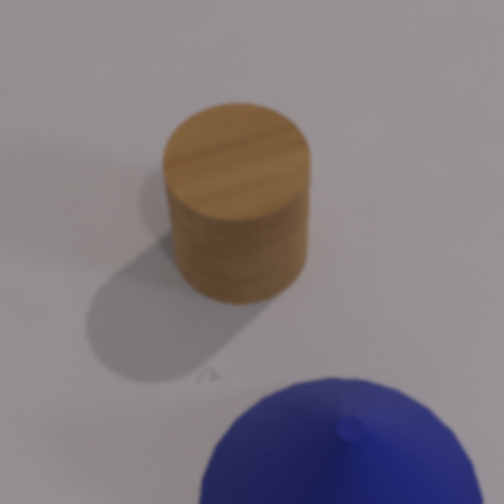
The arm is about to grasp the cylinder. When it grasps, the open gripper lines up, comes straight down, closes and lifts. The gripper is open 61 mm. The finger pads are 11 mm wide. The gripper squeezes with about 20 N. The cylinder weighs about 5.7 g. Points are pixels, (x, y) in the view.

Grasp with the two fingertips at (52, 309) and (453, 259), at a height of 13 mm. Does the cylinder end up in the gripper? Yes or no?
No
